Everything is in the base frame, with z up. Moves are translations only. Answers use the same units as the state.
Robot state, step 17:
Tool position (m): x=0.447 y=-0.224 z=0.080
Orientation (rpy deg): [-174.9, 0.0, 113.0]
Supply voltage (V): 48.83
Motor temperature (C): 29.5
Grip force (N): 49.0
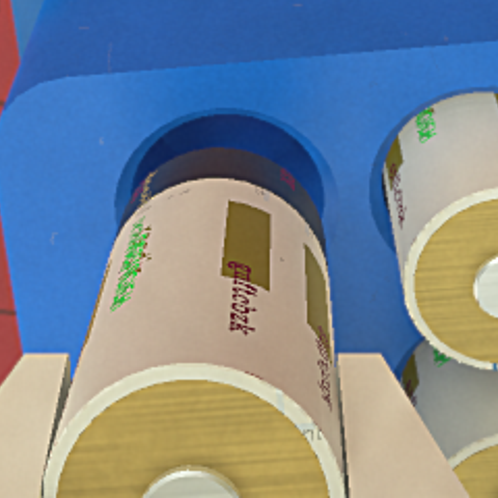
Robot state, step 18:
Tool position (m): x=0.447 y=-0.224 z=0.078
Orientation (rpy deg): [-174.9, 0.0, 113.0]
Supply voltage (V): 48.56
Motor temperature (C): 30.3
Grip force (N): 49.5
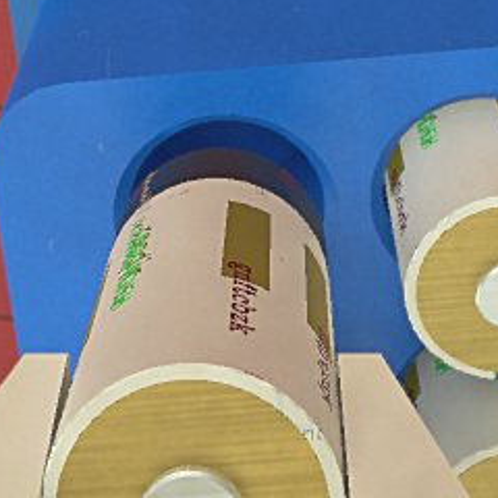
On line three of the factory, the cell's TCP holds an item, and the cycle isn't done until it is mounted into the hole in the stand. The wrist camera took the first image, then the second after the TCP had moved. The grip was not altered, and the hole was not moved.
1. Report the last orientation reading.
[-174.9, 0.0, 113.0]
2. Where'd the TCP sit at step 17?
x=0.447 y=-0.224 z=0.080
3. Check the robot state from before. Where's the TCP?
x=0.447 y=-0.224 z=0.078
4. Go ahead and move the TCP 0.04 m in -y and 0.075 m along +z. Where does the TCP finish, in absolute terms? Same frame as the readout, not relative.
x=0.447 y=-0.264 z=0.153
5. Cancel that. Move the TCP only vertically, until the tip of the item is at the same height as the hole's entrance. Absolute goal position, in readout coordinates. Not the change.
x=0.447 y=-0.224 z=0.063
